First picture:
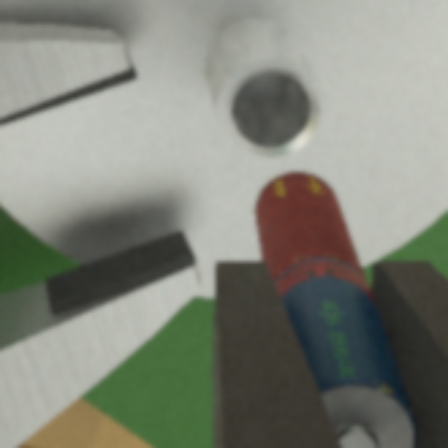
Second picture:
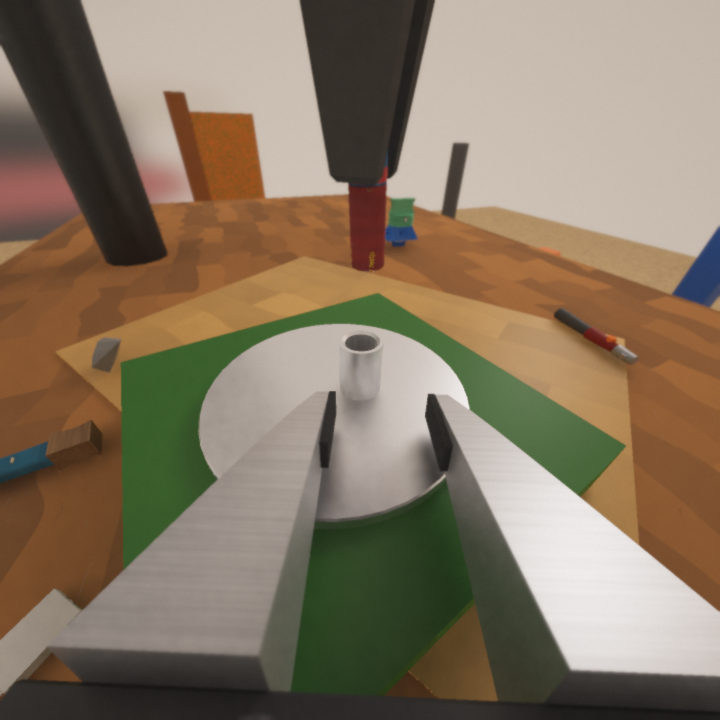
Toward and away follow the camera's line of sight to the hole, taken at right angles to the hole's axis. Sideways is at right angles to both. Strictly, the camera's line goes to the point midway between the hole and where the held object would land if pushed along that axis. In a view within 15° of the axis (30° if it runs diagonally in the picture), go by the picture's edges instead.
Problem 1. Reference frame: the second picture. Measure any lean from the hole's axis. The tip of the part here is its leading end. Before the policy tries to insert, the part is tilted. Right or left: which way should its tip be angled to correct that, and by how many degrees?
Left, 2 degrees
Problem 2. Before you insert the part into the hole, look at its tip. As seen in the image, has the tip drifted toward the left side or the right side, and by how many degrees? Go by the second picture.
The right side, 2 degrees
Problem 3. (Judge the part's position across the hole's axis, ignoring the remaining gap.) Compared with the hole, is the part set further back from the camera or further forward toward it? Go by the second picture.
Further forward
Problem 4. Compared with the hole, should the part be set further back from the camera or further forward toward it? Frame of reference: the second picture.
Further back
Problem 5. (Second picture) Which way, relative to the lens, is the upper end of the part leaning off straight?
Toward the lens
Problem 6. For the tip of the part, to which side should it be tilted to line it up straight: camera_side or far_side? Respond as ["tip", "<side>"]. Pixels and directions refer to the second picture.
["tip", "camera_side"]
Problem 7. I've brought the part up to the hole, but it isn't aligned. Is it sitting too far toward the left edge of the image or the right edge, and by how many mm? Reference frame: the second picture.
The right edge, 1.5 mm
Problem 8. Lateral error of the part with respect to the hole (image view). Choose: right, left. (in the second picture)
Right
